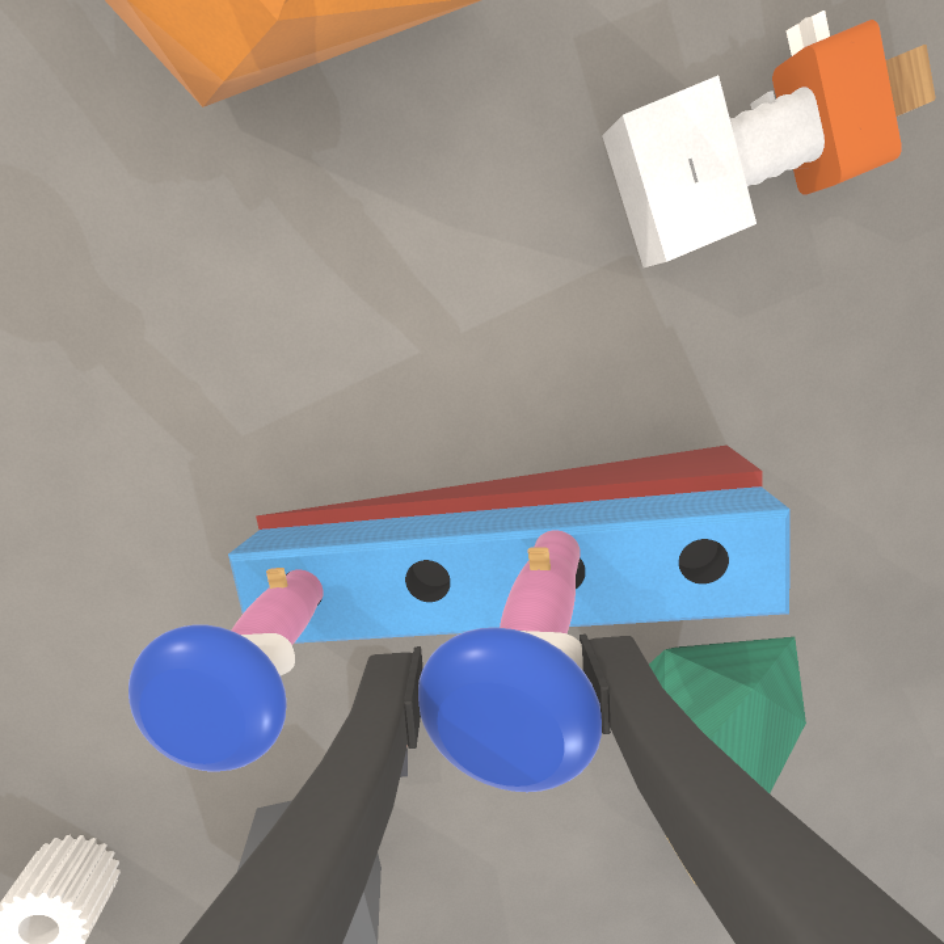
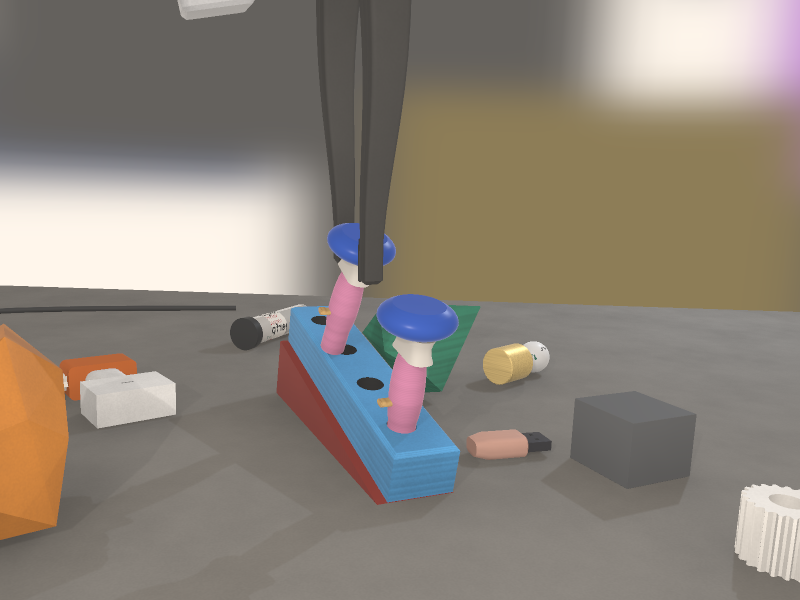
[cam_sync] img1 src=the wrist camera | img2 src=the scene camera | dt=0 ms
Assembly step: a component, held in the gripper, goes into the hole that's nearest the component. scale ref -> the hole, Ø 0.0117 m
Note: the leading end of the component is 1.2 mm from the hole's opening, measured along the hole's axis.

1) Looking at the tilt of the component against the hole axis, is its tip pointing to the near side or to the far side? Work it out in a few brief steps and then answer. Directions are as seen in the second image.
If it were straight, the component would be seen about 65° from end-on
It's seen about 57° from end-on
Its rear end leans 65 - 57 = 8° to the near side, so its tip points to the far side
Answer: far side

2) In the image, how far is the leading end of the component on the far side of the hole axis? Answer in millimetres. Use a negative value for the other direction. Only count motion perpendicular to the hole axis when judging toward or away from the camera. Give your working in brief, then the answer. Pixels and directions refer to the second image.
The second image: tip at [332, 348], hole at [344, 349]
The first image: tip at [557, 549], hole at [561, 571]
Let g be the gap along the axis, d the offset away from the second image's camera, and s the offset to the right in the second image
s ≈ -5.7 mm
In the second image it looks -0.1 mm out along the axis: 0.91 g + 0.42 d = -0.1
In the first image it looks -0.5 mm across the axis (right is positive): 0.94 d - 0.35 s = -0.5
Solving: g = 1.1 mm, d = -2.7 mm
Answer: -2.7

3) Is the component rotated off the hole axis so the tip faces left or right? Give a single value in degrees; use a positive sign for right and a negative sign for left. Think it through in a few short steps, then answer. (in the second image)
Tip at [332, 348]
30 mm back along its center line: [347, 293]
If it were straight, that would be at [338, 287]
The difference has a component of 10.1 px right
At about 2.27 px/mm, that's 10.1 / 2.27 = 4.4 mm
Its rear end leans asin(4.4 / 30) = 8° that way, so its tip points left
Answer: -8
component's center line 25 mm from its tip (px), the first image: [539, 607]
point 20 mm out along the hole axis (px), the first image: [565, 611]
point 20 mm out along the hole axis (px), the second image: [348, 309]
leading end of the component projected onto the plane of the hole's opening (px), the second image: [331, 350]
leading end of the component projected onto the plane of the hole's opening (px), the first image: [557, 548]
